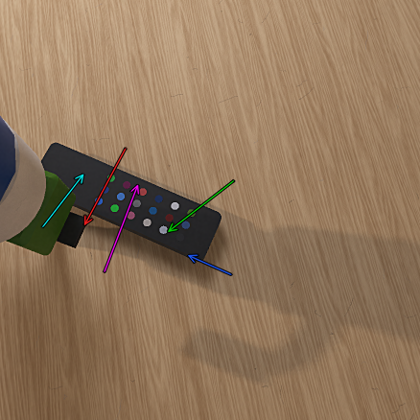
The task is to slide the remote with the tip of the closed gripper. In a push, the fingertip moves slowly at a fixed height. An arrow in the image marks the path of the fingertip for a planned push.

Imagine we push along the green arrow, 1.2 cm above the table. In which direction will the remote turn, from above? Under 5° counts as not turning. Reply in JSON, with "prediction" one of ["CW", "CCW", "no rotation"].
{"prediction": "CW"}
